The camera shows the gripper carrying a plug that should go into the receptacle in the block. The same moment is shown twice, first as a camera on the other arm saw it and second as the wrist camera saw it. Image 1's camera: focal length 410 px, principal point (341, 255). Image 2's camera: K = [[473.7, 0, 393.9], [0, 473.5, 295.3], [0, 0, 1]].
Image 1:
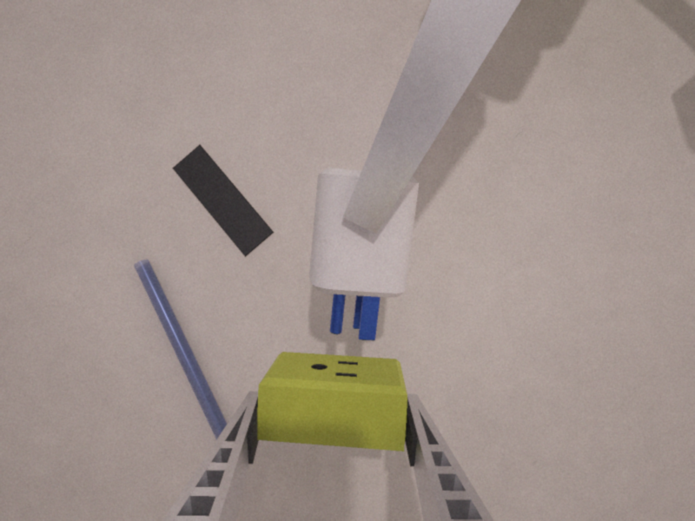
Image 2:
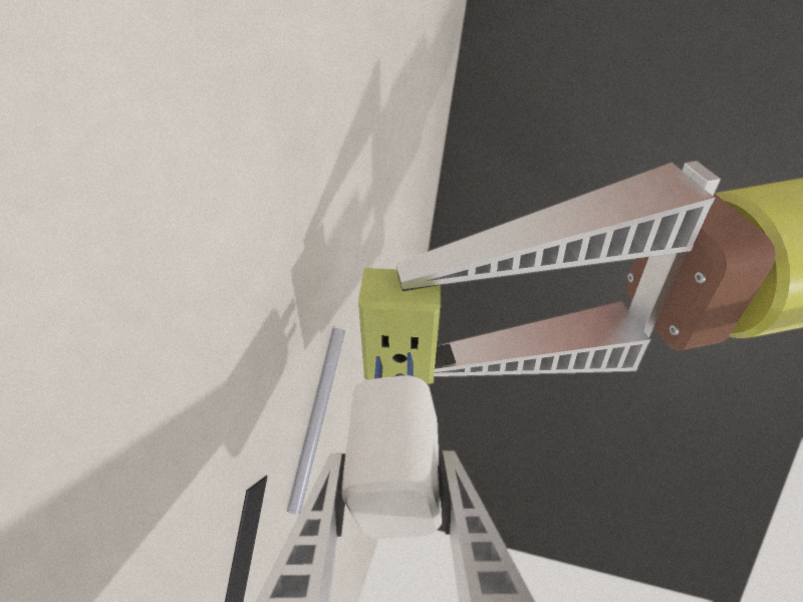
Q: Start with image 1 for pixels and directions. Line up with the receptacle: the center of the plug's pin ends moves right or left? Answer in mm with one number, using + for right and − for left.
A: -6
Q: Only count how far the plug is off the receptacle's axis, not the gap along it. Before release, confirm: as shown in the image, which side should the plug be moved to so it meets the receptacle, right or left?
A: Left
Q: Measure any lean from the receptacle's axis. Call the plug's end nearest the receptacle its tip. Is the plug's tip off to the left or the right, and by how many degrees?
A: The left, 3°
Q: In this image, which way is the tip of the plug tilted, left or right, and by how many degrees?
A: Left, 3 degrees
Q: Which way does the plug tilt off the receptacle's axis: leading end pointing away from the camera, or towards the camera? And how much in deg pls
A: 3° away
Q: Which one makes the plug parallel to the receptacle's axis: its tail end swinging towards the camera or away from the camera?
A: away
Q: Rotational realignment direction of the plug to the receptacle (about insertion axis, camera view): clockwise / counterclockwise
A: clockwise
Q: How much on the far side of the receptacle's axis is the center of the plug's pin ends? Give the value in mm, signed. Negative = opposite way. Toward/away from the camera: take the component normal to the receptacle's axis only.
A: 0
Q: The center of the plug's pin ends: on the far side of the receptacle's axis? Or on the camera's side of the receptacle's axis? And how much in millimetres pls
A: 0 mm
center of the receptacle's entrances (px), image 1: (334, 367)
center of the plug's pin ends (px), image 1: (350, 333)
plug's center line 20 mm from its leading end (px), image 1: (355, 283)
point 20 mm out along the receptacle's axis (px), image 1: (336, 317)
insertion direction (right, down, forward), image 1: [-0.04, 0.99, 0.09]
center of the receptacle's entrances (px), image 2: (399, 350)
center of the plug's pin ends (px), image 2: (397, 367)
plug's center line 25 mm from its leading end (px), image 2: (395, 418)
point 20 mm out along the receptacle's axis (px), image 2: (396, 387)
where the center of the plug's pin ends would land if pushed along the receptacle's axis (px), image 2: (399, 341)
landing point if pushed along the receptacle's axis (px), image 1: (349, 368)
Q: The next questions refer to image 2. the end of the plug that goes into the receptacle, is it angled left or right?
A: left
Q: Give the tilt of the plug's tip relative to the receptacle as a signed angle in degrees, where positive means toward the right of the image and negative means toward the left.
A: -2°
